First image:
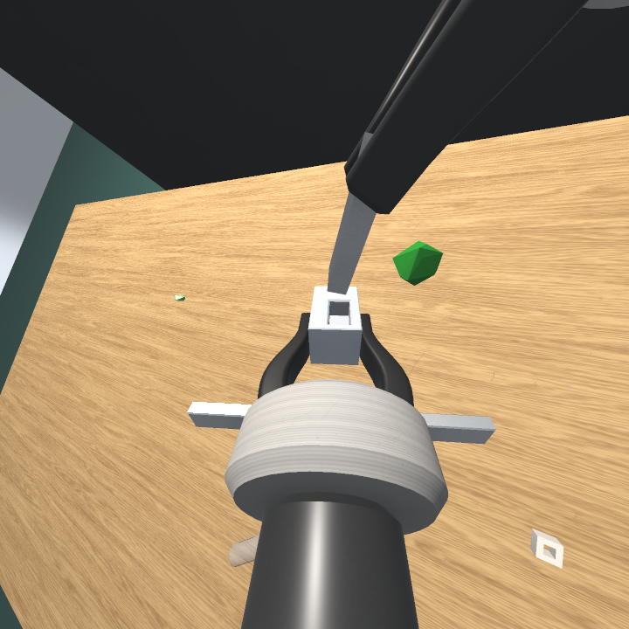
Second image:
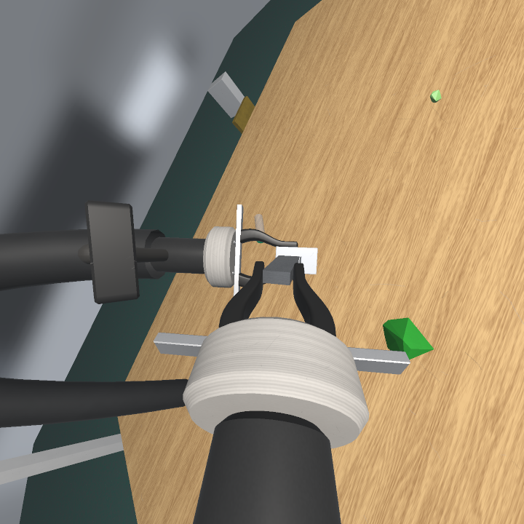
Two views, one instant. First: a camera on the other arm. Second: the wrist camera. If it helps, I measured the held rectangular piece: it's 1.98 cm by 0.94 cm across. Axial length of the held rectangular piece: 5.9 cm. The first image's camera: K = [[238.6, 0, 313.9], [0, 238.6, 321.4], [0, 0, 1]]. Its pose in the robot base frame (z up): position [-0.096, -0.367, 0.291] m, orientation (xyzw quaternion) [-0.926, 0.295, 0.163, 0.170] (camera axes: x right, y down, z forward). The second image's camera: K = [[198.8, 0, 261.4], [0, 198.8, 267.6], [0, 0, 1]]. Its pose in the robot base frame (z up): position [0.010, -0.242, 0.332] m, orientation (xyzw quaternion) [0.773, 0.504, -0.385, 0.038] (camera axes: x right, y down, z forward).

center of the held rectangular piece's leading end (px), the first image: (337, 280)
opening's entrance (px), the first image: (339, 311)
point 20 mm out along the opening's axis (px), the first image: (340, 280)
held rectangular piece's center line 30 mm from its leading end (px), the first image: (354, 225)
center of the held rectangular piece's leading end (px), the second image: (288, 260)
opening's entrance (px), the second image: (290, 262)
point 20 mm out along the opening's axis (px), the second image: (291, 262)
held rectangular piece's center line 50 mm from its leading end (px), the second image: (278, 274)
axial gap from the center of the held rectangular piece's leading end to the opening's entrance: 2.18 cm
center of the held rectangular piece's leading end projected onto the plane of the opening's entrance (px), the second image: (287, 260)
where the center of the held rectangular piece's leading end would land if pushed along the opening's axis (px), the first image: (336, 313)

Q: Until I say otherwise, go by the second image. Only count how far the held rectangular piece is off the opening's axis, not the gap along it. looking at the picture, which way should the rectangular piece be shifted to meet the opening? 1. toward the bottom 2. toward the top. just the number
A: 1

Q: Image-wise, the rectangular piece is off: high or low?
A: High

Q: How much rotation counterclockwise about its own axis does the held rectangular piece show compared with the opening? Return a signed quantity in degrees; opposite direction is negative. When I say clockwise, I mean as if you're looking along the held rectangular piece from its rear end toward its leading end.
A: 0

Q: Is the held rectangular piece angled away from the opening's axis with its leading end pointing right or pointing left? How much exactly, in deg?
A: right, 11°

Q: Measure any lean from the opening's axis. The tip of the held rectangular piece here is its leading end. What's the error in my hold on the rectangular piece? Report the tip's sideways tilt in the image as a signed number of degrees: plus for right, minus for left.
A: 11°

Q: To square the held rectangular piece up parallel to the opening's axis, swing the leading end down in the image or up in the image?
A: down

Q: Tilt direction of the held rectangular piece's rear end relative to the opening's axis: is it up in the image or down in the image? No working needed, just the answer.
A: down

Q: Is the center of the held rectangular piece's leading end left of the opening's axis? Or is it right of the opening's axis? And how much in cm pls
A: left, 0.26 cm

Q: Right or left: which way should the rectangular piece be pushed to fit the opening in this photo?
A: It should be pushed to the right.

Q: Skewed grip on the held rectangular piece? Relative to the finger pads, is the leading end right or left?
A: right

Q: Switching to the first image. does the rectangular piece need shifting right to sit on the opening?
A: yes

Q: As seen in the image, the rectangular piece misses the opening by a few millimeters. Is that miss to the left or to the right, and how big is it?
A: To the left, 1.8 mm

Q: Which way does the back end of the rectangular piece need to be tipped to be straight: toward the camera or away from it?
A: The back end needs to be tipped away from the camera.
